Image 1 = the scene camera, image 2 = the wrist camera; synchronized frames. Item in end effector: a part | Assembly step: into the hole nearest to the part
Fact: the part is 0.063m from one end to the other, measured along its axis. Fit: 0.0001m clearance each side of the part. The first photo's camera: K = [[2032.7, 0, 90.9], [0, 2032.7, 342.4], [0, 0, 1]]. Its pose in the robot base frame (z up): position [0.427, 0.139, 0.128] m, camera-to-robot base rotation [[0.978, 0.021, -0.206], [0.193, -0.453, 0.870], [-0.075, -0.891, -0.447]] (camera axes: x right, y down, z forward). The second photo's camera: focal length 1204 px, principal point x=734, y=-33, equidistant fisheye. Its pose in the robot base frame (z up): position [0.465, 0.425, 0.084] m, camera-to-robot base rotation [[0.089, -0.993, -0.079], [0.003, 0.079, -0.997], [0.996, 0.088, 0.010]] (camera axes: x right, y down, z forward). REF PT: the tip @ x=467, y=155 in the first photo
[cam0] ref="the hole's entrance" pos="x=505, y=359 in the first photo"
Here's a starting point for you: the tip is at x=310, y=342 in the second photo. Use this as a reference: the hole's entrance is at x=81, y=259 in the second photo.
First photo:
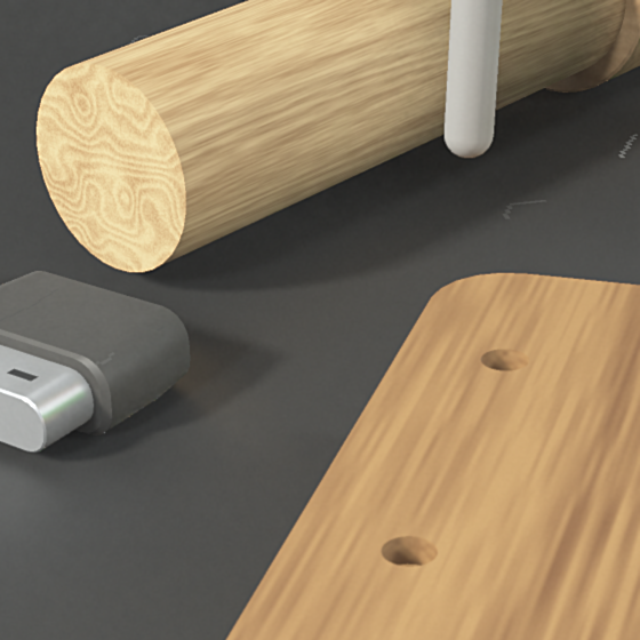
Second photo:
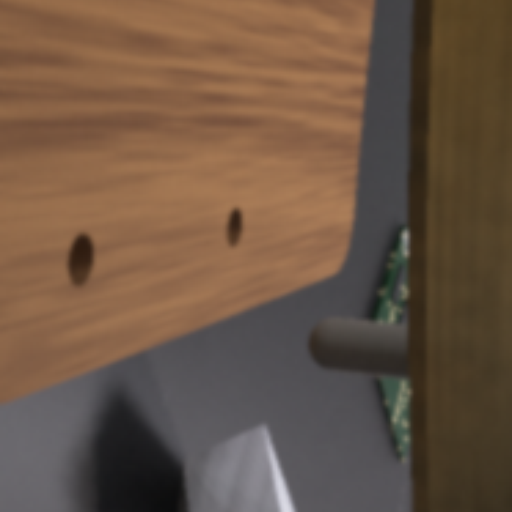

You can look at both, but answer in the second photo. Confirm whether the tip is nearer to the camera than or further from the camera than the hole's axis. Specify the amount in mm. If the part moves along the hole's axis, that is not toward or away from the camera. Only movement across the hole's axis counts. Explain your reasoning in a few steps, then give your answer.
The second photo: tip at x=310, y=342, hole at x=81, y=259
The first photo: tip at x=467, y=155, hole at x=505, y=359
Let g be the gap along the axis, d the offset away from the second photo's camera, and s the offset downward in the second photo
s ≈ 3.7 mm
In the second photo it looks 20.9 mm out along the axis: 0.88 g + 0.48 d - 0.01 s = 20.9
In the first photo it looks 20.3 mm out along the axis: 0.89 g - 0.42 d + 0.19 s = 20.3
Solving: g = 22.8 mm, d = 1.7 mm
Answer: 1.7 mm further

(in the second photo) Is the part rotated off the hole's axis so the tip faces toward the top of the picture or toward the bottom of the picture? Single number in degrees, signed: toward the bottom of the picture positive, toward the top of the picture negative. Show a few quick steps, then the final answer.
Tip at x=310, y=342
10 mm back along its center line: x=419, y=353
If it were straight, that would be at x=420, y=358
The difference has a component of 5.0 px toward the top of the picture
At about 11.42 px/mm, that's 5.0 / 11.42 = 0.4 mm
Its back end leans asin(0.4 / 10) = 2° that way, so its tip points toward the bottom of the picture
Answer: 2
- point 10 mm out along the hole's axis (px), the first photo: x=506, y=273
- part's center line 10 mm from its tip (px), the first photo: x=473, y=60
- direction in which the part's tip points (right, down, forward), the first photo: [0.03, 0.89, 0.46]
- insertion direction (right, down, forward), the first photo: [0.07, 0.89, 0.45]
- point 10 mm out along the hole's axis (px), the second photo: x=176, y=277
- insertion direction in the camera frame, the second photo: [-1.00, -0.09, -0.01]
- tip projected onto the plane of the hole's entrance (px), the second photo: x=83, y=300
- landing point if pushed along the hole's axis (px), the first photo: x=465, y=359
